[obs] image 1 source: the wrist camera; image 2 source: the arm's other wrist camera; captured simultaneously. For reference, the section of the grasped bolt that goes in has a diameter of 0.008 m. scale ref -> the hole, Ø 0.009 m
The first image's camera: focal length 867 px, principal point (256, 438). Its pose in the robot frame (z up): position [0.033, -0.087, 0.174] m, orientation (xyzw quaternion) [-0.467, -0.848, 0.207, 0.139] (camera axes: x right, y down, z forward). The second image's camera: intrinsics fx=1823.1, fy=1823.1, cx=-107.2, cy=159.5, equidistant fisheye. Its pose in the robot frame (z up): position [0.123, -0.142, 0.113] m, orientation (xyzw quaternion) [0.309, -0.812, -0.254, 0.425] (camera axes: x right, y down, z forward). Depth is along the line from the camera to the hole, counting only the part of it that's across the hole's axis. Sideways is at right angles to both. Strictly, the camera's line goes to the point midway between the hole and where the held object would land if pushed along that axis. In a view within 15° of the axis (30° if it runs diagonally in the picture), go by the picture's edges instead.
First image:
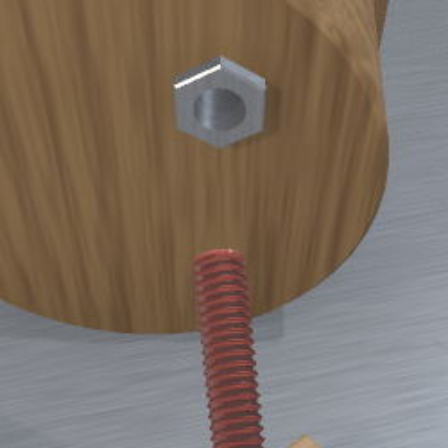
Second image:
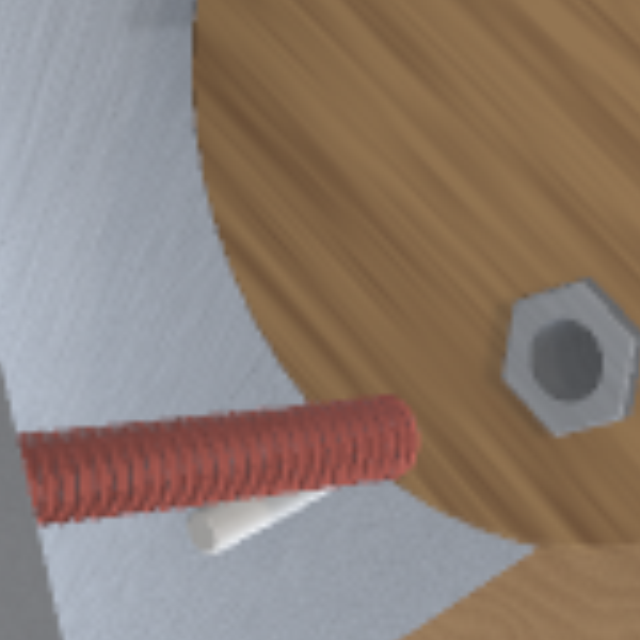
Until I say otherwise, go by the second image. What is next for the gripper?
Swing the grasped bolt's tail end 11° toward the bottom of the picture and 12° nearer to the camera, pivoting on its tip. Then push it straight in.
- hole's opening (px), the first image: (219, 110)
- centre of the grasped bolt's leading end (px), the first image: (218, 259)
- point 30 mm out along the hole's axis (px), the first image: (216, 246)
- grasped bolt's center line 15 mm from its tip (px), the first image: (228, 353)
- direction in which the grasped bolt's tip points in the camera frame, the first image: [-0.11, -0.97, 0.22]
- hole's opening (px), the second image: (565, 360)
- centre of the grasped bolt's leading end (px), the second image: (393, 436)
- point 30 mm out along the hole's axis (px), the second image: (410, 426)
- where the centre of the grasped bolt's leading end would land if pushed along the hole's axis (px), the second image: (565, 363)
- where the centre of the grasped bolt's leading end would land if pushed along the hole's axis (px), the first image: (221, 109)
